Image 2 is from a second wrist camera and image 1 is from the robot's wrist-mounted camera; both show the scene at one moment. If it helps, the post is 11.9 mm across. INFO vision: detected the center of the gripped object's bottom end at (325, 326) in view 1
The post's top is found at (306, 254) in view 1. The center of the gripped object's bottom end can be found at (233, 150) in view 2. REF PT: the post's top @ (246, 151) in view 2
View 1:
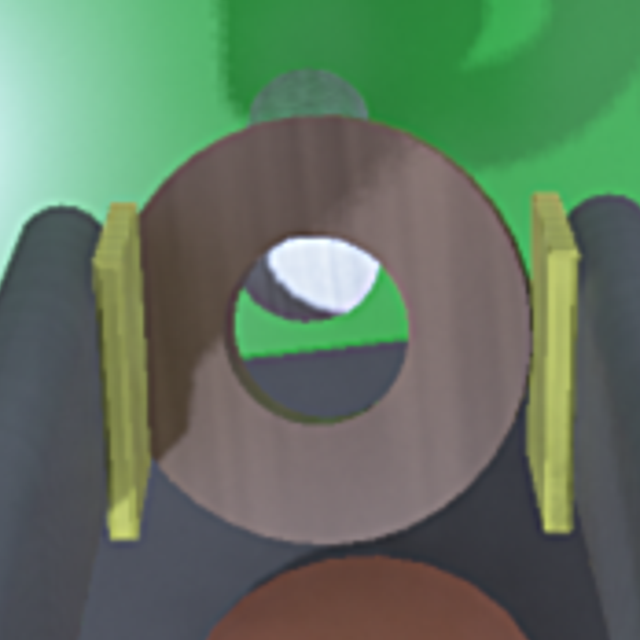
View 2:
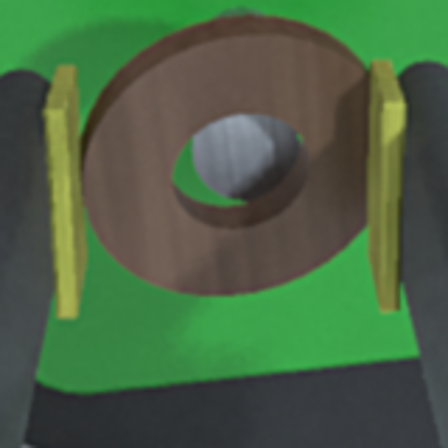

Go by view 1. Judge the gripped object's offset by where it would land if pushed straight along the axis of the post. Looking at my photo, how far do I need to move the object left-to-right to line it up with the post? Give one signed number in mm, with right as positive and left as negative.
-1.5 mm
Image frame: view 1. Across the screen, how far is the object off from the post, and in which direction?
1.5 mm to the right
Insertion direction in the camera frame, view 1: [0.00, -0.36, 0.93]
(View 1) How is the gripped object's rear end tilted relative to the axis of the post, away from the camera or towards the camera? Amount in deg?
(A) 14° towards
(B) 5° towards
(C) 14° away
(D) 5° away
A
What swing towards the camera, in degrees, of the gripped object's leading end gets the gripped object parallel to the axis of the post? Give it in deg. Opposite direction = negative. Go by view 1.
14
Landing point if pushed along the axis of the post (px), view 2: (232, 124)
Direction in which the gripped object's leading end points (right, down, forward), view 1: [0.19, -0.12, 0.97]
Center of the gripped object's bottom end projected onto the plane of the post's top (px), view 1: (325, 291)
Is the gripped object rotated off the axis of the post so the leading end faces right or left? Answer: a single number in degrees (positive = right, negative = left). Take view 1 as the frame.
11
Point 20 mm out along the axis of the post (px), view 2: (250, 223)
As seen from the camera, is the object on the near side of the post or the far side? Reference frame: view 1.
far
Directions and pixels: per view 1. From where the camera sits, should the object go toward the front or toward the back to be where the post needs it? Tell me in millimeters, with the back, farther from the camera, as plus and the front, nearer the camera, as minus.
-3.1 mm
